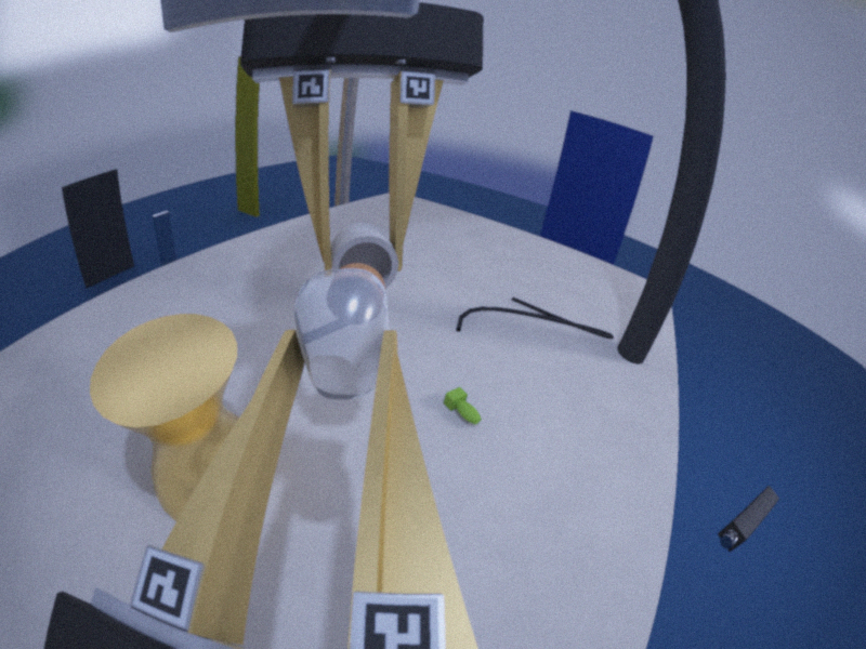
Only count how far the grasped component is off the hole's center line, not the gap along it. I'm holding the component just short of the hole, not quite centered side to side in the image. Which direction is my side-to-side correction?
Rightward.

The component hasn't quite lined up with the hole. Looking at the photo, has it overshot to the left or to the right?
It has overshot to the left.

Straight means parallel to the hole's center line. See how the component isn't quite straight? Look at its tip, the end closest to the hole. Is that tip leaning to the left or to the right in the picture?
Right
